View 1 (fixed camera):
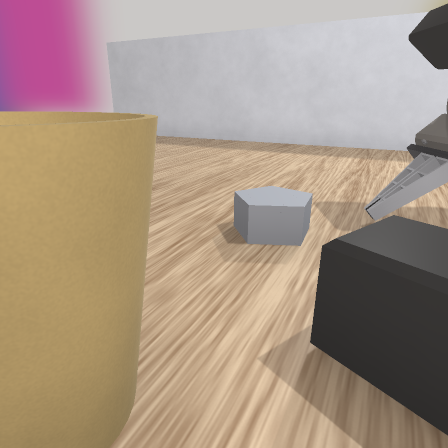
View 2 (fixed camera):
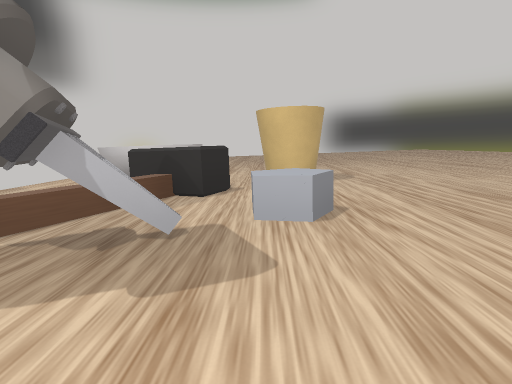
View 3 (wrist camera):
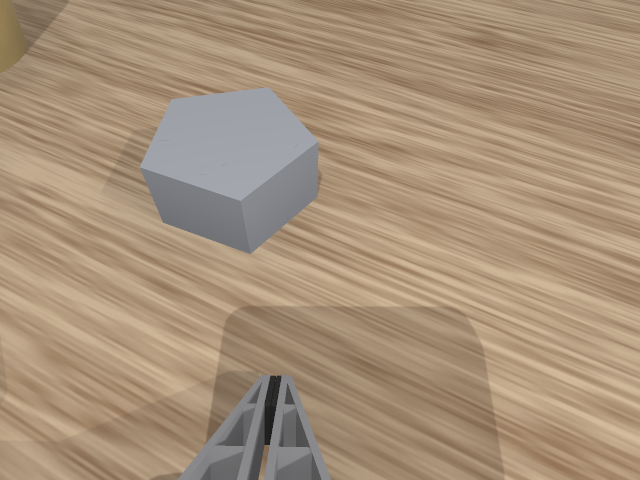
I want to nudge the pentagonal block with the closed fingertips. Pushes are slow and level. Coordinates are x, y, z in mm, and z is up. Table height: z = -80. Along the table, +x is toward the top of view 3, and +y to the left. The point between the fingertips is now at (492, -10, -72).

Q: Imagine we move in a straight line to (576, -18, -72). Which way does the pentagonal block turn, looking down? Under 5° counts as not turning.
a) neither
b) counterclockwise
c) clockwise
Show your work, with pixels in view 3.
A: The push goes from (276, 393) to (309, 176).
In view 3, it goes mostly up.
The center of mass is at (234, 165). Projected to the push's height, it's at (236, 177).
The push's line passes right of the center of mass.
Pushing up, right of the center of mass, turns it counterclockwise.
Answer: b
